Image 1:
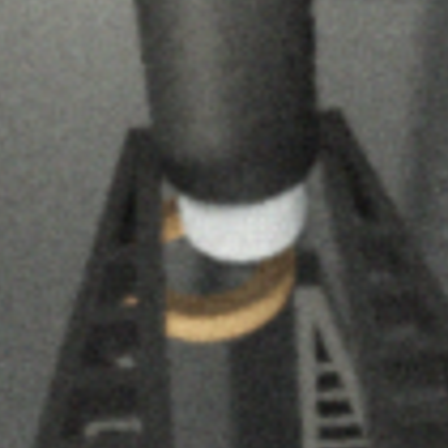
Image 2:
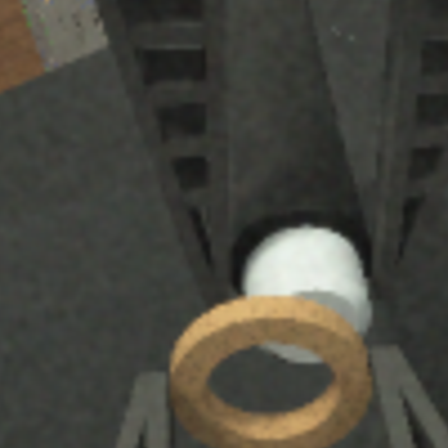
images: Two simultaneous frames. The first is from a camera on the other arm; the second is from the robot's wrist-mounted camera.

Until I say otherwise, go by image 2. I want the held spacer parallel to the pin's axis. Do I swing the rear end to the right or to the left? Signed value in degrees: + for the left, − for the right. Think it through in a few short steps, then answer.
Leading end at x=269, y=369
10 mm back along its center line: x=273, y=417
If it were straight, that would be at x=275, y=418
The difference has a component of 2.8 px to the left
At about 7.19 px/mm, that's 2.8 / 7.19 = 0.4 mm
Its rear end leans asin(0.4 / 10) = 2° that way, so its leading end points to the right
Answer: -2
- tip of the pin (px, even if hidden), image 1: x=244, y=223
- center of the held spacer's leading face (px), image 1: x=203, y=251
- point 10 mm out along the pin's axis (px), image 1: x=248, y=265
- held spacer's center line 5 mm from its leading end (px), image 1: x=205, y=271
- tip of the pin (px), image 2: x=311, y=327
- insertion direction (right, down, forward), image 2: [-0.15, -0.48, 0.86]
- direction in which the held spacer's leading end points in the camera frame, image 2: [-0.11, -0.48, 0.87]
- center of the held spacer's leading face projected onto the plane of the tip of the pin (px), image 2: x=265, y=337
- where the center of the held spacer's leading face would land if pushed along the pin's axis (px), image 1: x=199, y=221

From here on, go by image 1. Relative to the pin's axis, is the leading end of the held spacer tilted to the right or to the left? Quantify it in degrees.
right, 2°
